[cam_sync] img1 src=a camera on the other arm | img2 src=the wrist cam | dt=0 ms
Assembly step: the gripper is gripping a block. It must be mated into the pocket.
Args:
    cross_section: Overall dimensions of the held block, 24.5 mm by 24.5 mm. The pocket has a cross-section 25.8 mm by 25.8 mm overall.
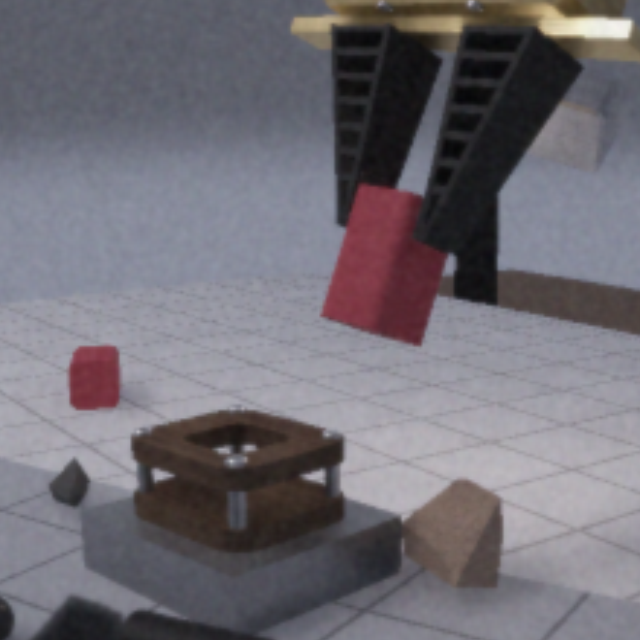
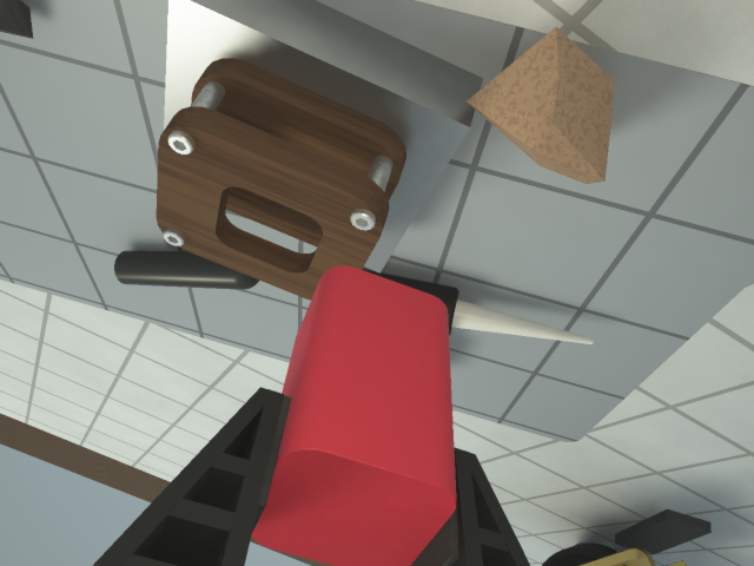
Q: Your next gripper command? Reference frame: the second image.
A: Tilt the block's back end 4 degrees left and 21 degrees to the far side, pivoting on its leading end. Shift the block 27.8 mm left and 28.2 mm to the far side. Then slide it straight in.
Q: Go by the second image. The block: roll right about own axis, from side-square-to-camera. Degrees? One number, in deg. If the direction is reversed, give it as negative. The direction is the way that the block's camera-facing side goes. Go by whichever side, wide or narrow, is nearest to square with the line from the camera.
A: +16
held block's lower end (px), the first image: (370, 331)
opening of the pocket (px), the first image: (236, 437)
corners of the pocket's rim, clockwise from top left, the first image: (175, 438), (240, 421), (297, 437), (231, 455)
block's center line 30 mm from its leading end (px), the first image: (400, 233)
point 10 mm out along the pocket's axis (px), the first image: (235, 405)
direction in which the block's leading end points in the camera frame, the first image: [-0.29, 0.96, 0.05]
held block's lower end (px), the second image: (369, 329)
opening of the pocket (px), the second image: (267, 233)
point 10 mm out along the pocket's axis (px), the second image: (252, 264)
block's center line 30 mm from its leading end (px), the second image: (355, 459)
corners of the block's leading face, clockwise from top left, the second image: (329, 257), (457, 303), (404, 390), (289, 352)
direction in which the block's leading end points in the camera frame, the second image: [0.06, -0.59, 0.81]
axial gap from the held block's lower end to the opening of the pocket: 31.4 mm
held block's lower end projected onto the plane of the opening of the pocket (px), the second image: (407, 208)
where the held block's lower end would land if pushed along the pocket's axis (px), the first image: (370, 436)
